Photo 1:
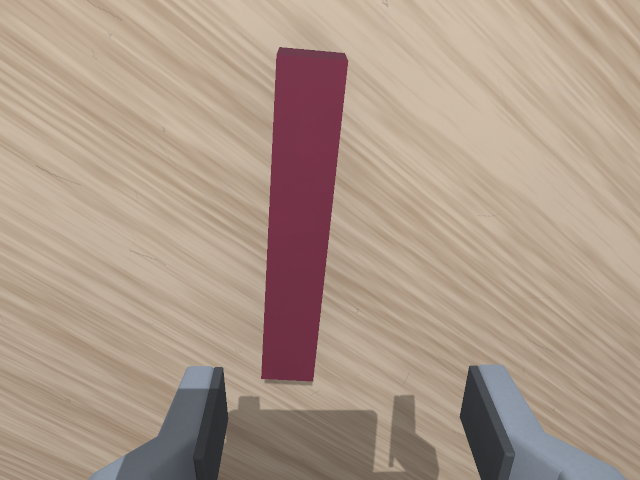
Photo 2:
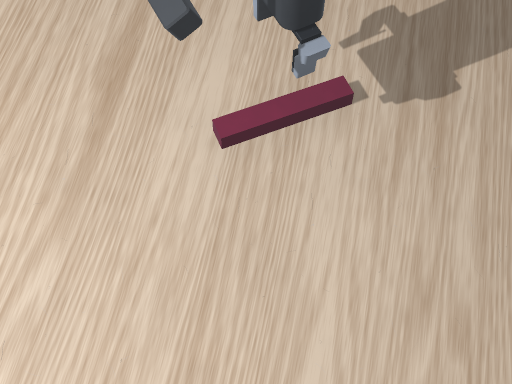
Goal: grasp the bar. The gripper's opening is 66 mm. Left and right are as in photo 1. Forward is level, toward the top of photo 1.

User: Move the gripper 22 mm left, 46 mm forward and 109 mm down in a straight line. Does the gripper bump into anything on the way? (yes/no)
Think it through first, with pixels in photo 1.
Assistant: Path of the gripper's tip: [345, 392] to [279, 123]
Height above the table: 99 mm to -11 mm
After 110 mm, a finger hits the table at [369, 117].
Answer: yes
